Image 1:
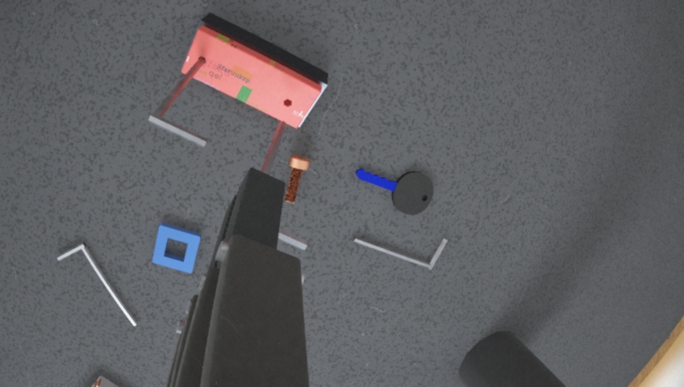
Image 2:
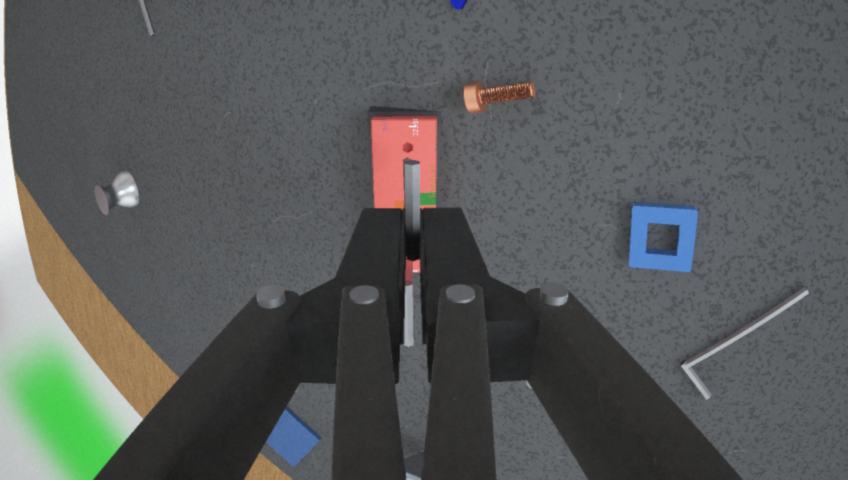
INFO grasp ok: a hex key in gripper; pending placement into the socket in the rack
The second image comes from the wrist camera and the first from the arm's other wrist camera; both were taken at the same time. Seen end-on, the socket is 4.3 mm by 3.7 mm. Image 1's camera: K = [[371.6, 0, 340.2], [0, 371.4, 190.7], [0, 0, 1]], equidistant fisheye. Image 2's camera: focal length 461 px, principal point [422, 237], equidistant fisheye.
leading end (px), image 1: [282, 123]
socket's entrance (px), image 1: [287, 103]
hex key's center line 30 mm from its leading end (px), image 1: [268, 163]
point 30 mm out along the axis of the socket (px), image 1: [279, 135]
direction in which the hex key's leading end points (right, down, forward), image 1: [0.06, -0.65, 0.75]
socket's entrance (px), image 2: [407, 147]
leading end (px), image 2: [407, 161]
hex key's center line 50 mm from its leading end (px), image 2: [411, 229]
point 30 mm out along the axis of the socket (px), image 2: [407, 170]
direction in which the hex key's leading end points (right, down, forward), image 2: [-0.05, -0.48, 0.87]
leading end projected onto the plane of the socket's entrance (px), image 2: [407, 147]
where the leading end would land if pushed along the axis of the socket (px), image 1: [288, 103]

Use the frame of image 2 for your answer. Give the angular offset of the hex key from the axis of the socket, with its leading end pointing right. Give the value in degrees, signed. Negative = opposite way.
-2

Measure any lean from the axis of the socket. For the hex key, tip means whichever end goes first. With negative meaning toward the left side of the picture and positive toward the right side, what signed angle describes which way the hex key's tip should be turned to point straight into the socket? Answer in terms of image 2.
+2°

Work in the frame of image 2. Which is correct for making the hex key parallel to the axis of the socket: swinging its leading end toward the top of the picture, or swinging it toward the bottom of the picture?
down

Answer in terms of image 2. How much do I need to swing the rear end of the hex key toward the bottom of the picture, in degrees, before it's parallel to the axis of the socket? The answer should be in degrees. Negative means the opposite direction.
-3
